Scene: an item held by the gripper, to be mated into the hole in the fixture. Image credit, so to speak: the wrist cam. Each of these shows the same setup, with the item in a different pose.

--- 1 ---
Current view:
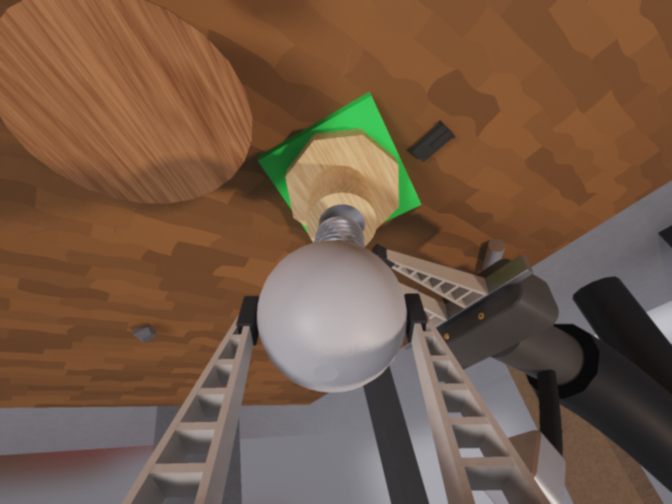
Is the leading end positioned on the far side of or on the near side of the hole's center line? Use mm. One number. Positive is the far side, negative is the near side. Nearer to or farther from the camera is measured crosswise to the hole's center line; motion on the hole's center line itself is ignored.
-3.6

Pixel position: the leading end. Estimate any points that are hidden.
(340, 237)

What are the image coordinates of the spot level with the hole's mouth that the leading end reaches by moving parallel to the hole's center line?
(339, 219)

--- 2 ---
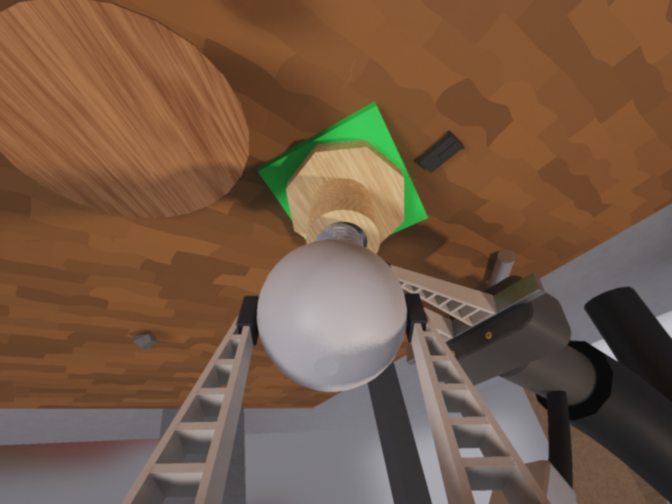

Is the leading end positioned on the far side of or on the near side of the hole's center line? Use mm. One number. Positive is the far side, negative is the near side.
-2.1

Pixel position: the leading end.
(339, 244)

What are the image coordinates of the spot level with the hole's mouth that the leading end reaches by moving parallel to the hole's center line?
(339, 239)

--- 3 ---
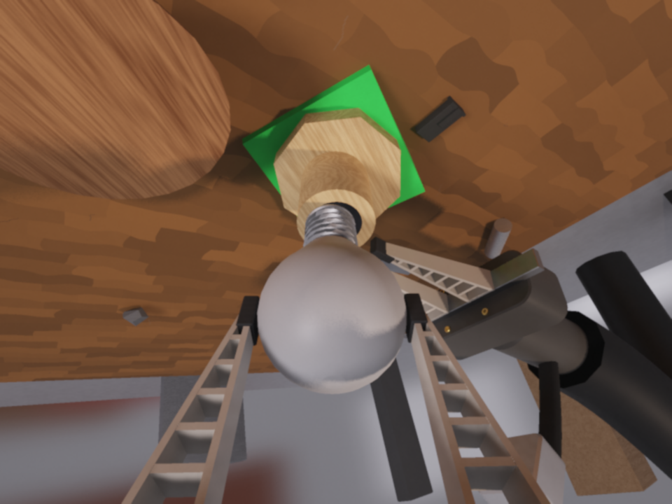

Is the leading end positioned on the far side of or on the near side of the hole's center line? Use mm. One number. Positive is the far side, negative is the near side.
-0.1

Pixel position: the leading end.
(330, 224)

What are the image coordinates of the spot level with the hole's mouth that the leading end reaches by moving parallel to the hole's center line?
(330, 223)

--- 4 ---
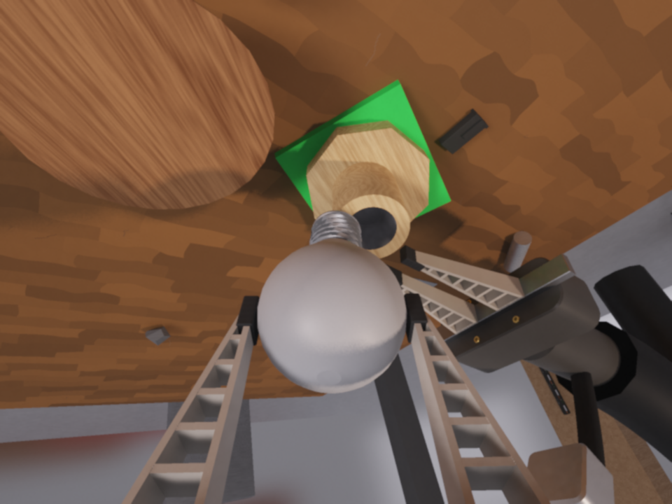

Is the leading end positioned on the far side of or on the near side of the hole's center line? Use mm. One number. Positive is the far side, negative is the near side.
-2.7

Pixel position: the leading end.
(336, 230)

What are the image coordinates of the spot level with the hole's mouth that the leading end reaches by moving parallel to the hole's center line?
(336, 228)

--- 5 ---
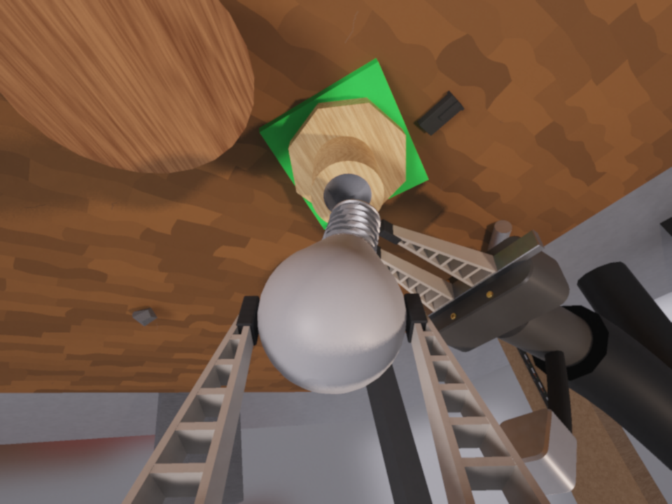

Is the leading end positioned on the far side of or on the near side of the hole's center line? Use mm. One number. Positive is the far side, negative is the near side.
+1.8

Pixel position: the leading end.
(355, 218)

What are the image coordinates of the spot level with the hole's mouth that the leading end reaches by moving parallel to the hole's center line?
(353, 198)

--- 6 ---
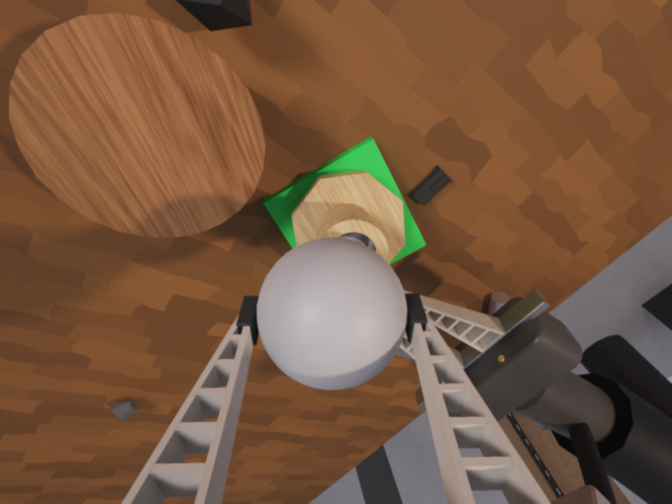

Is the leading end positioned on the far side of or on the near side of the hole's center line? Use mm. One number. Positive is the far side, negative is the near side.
-1.9

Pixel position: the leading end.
(346, 257)

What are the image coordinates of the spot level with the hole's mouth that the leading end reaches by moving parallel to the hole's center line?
(345, 253)

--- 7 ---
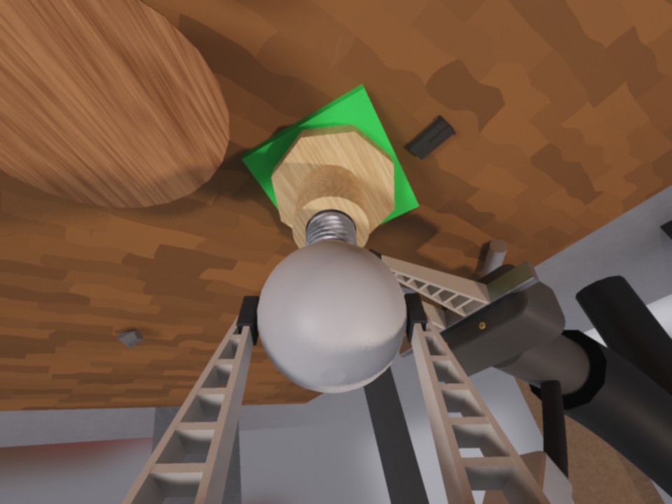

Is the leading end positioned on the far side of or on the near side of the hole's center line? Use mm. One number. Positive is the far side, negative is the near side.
0.0

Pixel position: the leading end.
(331, 232)

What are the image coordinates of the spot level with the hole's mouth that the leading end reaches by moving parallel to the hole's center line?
(331, 231)

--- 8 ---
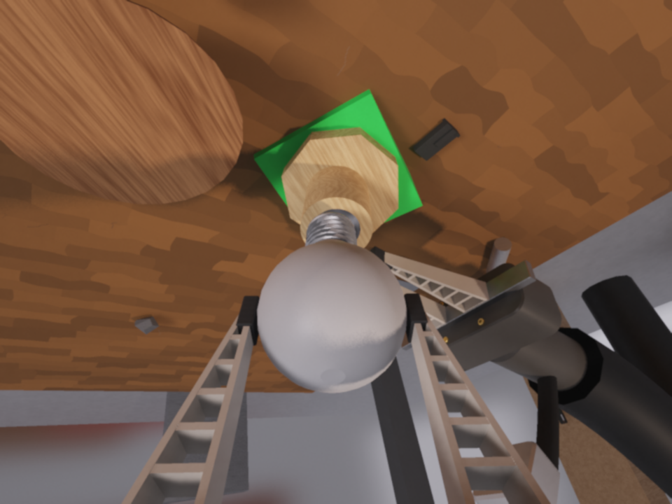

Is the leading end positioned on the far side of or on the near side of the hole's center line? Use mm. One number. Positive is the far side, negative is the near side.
-5.6

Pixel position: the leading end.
(331, 232)

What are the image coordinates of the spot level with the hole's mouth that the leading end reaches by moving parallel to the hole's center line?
(331, 220)
